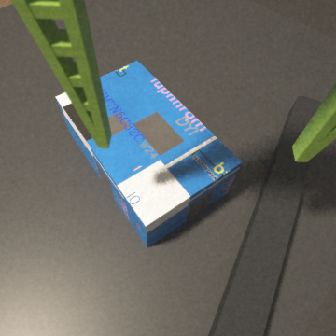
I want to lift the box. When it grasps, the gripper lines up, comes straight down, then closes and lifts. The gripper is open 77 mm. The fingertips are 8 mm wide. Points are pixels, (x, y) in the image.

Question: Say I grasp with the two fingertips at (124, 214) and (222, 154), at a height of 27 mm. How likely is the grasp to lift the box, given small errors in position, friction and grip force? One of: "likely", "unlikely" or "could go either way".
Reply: likely
